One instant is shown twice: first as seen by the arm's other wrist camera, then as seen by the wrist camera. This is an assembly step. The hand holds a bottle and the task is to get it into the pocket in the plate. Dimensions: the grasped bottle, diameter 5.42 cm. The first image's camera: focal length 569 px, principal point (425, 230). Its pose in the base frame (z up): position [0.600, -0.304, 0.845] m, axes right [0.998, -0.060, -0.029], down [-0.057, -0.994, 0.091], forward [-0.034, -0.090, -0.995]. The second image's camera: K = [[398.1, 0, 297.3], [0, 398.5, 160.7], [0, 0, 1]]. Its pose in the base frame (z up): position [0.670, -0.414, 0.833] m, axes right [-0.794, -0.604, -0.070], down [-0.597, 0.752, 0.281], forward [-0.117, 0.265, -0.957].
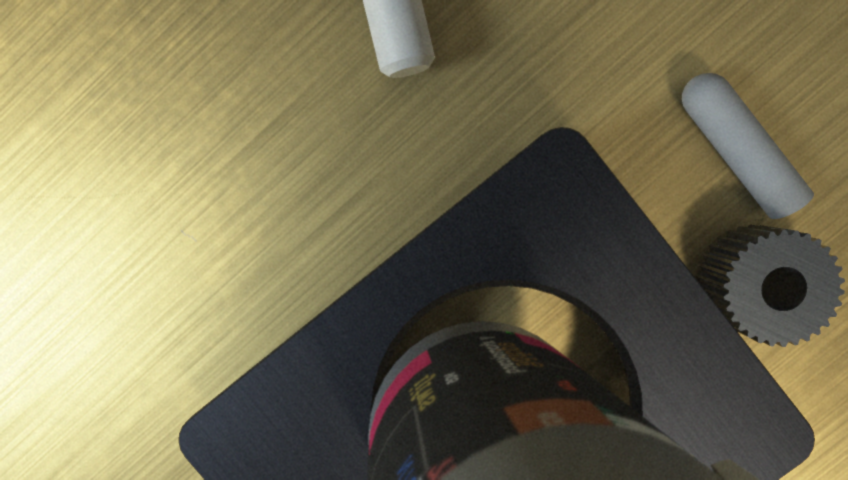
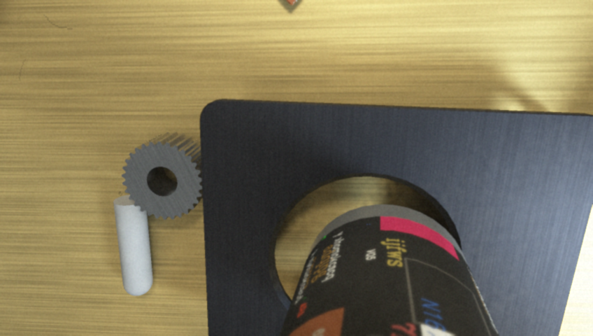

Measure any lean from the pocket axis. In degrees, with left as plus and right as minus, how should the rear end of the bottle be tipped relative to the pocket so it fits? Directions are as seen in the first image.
+7°
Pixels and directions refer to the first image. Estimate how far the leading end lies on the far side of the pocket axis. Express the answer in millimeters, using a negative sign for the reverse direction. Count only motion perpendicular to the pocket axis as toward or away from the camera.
+1.2
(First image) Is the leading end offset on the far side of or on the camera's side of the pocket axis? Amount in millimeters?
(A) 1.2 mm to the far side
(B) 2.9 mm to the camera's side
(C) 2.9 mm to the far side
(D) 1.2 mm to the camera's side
A
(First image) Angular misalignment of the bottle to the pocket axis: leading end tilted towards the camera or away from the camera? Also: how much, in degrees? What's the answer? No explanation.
Away, 1°
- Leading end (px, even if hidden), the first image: (479, 429)
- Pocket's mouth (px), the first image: (505, 413)
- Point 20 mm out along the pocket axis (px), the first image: (516, 451)
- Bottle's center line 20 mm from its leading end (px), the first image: (496, 465)
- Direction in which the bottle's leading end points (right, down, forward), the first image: [-0.09, -0.04, 1.00]
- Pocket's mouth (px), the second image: (363, 264)
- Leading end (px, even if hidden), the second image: (383, 276)
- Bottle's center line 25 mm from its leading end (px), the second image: (385, 321)
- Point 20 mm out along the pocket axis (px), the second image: (369, 298)
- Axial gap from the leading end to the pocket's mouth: 3.3 mm
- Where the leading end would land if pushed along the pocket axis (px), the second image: (382, 271)
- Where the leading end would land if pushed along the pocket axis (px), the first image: (478, 423)
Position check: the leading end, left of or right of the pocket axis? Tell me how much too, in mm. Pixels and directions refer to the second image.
Right, 6.1 mm
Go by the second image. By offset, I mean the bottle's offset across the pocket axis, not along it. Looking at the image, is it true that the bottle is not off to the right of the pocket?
No
